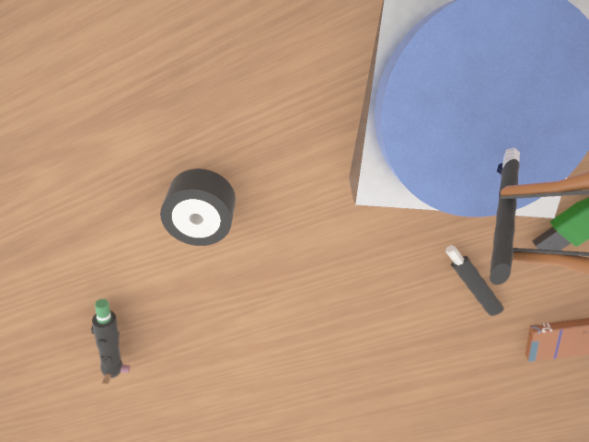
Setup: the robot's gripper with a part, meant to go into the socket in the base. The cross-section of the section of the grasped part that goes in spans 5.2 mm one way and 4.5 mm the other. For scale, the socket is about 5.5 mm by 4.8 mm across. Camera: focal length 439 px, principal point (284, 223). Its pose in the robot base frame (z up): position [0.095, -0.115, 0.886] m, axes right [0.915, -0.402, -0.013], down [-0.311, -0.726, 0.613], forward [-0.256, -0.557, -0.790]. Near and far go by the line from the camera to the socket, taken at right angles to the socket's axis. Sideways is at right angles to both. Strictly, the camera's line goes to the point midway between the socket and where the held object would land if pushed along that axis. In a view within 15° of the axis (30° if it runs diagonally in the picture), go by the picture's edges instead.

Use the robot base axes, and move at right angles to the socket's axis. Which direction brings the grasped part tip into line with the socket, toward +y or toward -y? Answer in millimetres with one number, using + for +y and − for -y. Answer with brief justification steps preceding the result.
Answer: Move toward the bottom of the picture ≈ 5.8 mm, along [-0.72, -0.64, 0.27]
Move further from the camera ≈ 2.5 mm, along [0.68, -0.73, 0.10]
y: 5.8 × -0.64 + 2.5 × -0.73 = -5.5 mm
=> -5.5

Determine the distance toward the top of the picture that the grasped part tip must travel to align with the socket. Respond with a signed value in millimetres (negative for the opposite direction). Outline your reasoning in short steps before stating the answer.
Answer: Tip at (511, 153), socket at (503, 168)
Gap along the axis ≈ 3.4 mm
Pushed straight in, it lands at (507, 151)
Its miss has a component of 17.0 px toward the top of the picture
Scale that way ≈ 2.91 px/mm
Offset = 17.0 / 2.91 = 5.8 mm
=> -5.8

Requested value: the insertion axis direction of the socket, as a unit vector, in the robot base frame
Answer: [-0.13, -0.25, -0.96]

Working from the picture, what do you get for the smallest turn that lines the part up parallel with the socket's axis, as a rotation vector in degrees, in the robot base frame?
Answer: [-11, 30, -6]

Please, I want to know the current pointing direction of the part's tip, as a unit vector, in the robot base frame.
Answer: [0.39, -0.05, -0.92]

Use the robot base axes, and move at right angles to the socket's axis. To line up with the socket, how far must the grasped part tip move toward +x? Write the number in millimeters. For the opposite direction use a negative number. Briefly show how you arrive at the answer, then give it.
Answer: Move toward the bottom of the picture ≈ 5.8 mm, along [-0.72, -0.64, 0.27]
Move further from the camera ≈ 2.5 mm, along [0.68, -0.73, 0.10]
x: 5.8 × -0.72 + 2.5 × 0.68 = -2.5 mm
=> -2.5

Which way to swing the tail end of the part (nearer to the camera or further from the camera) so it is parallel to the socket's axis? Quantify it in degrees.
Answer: Further, 14°

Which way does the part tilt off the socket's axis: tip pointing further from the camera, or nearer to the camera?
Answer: Further

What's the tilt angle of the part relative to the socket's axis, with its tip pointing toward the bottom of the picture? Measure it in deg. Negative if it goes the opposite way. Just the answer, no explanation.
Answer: -30

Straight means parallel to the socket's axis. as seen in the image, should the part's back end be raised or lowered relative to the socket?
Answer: it should be raised.

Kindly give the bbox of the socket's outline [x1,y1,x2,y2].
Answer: [496, 161, 510, 175]

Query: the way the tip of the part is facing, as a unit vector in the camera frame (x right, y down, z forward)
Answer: [0.39, -0.65, 0.65]

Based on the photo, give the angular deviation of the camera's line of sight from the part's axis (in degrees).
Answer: 33°
